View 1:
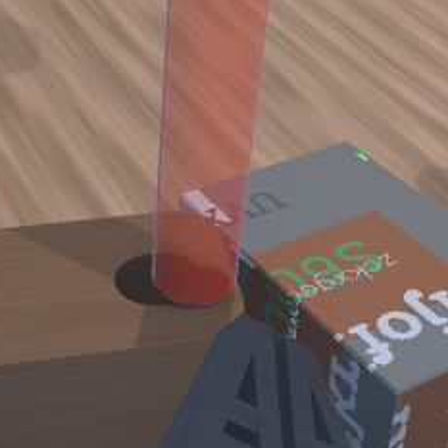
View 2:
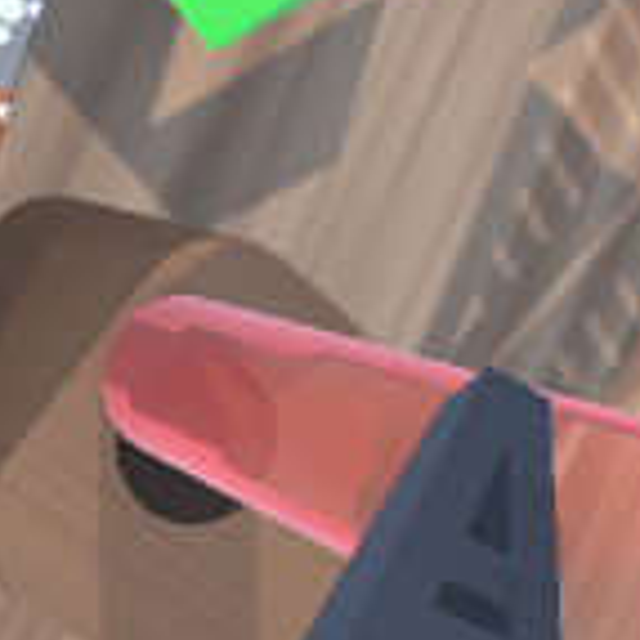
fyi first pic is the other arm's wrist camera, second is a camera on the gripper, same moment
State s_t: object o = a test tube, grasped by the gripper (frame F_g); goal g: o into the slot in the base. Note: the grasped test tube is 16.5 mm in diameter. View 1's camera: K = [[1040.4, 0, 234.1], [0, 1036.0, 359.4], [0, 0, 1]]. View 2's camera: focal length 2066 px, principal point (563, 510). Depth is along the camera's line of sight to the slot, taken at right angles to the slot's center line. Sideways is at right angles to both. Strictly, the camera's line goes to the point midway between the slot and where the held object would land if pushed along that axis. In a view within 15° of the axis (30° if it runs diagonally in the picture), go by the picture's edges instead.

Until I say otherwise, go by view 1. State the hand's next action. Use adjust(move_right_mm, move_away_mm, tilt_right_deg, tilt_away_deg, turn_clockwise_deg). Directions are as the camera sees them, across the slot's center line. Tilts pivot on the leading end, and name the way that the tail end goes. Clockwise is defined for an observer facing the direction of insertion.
adjust(-6.8, 2.8, -5, -2, 0)
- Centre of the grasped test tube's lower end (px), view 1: (193, 282)
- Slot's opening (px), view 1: (158, 278)
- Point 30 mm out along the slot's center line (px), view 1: (152, 144)
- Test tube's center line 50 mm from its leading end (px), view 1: (215, 36)
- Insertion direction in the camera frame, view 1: [-0.01, 0.75, 0.66]
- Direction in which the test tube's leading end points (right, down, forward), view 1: [-0.10, 0.77, 0.63]
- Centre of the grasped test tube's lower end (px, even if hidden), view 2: (178, 376)
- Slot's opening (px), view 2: (198, 440)
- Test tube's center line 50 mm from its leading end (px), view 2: (364, 448)
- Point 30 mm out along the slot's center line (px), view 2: (325, 500)
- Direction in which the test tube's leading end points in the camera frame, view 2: [-0.46, -0.17, 0.87]
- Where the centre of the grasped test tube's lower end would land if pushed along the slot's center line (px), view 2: (175, 374)
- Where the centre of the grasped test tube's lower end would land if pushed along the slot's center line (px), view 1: (193, 286)
